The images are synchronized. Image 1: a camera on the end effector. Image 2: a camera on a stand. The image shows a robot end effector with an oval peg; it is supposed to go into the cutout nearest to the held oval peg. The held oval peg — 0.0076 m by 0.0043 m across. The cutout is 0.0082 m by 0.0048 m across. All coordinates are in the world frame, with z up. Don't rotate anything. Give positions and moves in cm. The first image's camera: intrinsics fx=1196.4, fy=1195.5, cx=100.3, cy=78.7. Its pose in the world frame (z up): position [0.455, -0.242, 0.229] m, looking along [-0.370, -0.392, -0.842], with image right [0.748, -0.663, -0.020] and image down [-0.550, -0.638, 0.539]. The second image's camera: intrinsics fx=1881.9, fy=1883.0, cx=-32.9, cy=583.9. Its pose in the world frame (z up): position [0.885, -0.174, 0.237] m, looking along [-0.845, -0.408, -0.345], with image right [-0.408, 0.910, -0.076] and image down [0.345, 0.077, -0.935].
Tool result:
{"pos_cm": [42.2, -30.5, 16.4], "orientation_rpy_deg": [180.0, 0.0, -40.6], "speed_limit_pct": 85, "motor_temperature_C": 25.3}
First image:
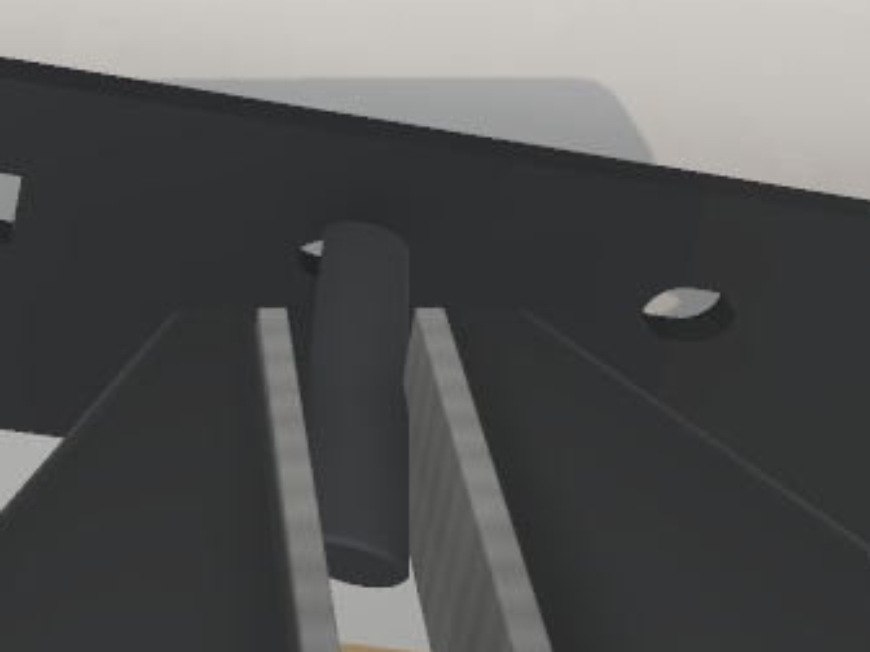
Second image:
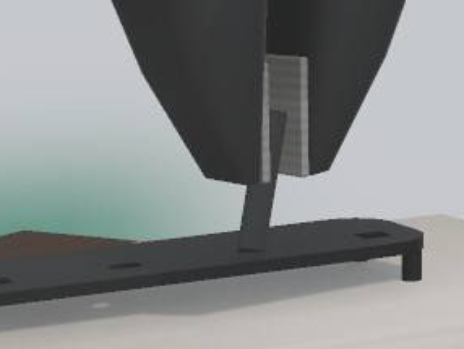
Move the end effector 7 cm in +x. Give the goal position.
[49.2, -30.5, 16.4]

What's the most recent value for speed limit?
85%
